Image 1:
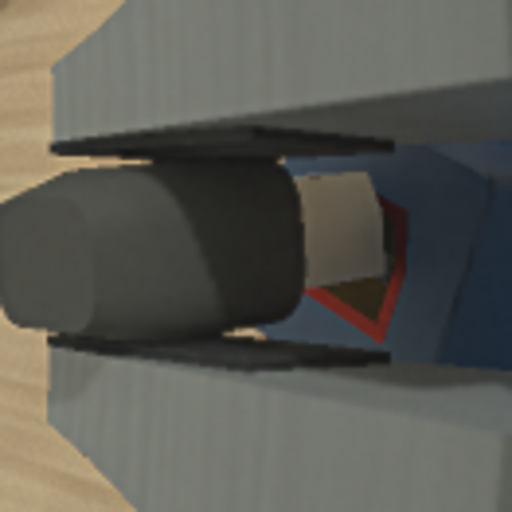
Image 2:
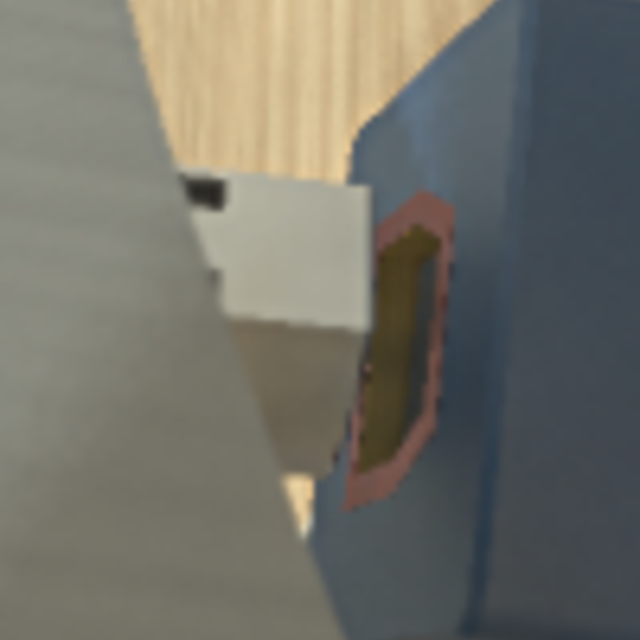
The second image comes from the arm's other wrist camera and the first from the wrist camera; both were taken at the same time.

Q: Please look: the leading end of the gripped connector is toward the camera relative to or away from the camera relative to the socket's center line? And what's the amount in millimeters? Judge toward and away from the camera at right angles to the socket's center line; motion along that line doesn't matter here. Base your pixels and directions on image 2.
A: toward, 2.4 mm
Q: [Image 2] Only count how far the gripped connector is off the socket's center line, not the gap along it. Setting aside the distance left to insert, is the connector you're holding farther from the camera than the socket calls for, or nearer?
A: Nearer
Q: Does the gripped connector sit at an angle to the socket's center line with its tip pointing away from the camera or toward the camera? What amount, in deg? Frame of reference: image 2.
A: toward, 5.8°
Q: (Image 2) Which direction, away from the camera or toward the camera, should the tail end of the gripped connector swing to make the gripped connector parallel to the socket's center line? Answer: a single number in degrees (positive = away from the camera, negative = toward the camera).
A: -5.8
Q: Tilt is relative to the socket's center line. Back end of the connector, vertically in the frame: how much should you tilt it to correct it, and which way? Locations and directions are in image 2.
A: 3.3°, up
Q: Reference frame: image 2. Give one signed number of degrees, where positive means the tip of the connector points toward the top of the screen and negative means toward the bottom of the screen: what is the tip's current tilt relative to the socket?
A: 3.3
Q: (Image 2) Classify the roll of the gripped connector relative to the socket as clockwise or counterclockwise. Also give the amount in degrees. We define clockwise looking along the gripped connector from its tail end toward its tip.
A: counterclockwise, 22.0°
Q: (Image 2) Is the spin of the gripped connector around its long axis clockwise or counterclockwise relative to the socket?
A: counterclockwise
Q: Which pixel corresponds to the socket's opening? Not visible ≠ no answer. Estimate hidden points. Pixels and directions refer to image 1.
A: (355, 253)
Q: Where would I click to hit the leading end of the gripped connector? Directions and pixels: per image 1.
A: (345, 222)
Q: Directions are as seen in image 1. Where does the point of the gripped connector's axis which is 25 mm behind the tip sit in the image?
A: (92, 257)
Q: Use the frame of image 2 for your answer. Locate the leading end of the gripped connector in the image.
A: (353, 320)
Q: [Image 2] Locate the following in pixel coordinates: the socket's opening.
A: (400, 344)
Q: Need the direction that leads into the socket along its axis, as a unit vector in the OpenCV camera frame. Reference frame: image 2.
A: [0.96, 0.19, 0.21]
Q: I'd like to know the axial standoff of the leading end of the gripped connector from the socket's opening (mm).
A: 2.4 mm
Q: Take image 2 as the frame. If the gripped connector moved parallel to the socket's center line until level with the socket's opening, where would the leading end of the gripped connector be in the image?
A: (421, 331)
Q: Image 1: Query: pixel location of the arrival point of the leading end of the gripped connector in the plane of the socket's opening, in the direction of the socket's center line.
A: (364, 223)
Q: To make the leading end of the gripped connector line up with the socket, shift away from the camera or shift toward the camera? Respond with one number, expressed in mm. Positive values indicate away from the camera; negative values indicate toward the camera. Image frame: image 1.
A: 0.9
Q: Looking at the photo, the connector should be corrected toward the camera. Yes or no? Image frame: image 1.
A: No
